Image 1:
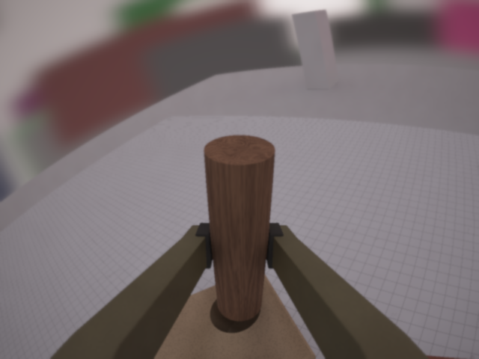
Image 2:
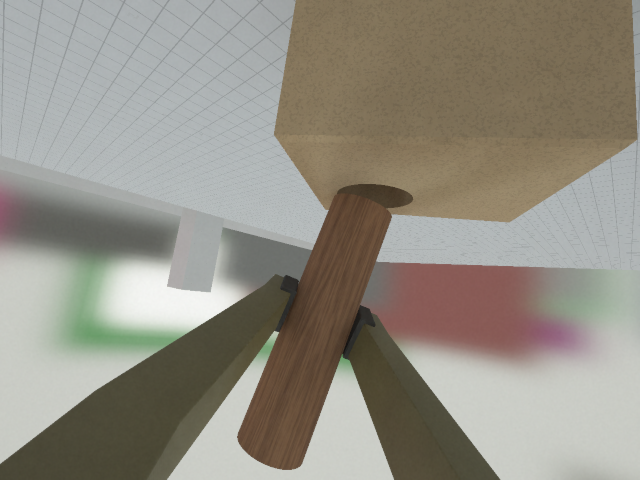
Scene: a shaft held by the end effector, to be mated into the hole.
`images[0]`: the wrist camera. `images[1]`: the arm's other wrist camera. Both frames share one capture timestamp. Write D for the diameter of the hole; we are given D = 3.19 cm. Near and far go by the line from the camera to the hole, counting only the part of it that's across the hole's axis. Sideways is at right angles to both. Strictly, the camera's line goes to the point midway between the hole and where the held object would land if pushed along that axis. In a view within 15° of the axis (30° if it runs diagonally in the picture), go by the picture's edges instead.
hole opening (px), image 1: (234, 310)
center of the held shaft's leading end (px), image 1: (239, 302)
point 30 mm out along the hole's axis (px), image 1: (220, 282)
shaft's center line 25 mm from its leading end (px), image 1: (239, 277)
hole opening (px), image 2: (374, 197)
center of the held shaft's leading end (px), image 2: (362, 208)
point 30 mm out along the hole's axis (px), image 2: (367, 267)
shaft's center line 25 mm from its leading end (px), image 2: (341, 262)
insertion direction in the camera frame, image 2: [0.13, -0.98, 0.16]
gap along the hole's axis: 5.0 mm
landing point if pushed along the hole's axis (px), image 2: (363, 197)
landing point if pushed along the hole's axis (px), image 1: (241, 306)

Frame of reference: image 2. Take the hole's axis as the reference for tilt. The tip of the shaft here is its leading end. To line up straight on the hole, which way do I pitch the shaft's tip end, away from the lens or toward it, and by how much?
Toward the lens, 3°

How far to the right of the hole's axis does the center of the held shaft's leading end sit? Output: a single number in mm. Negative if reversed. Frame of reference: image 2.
-4.6

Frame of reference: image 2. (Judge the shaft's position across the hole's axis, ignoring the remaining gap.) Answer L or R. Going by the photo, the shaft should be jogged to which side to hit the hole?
R
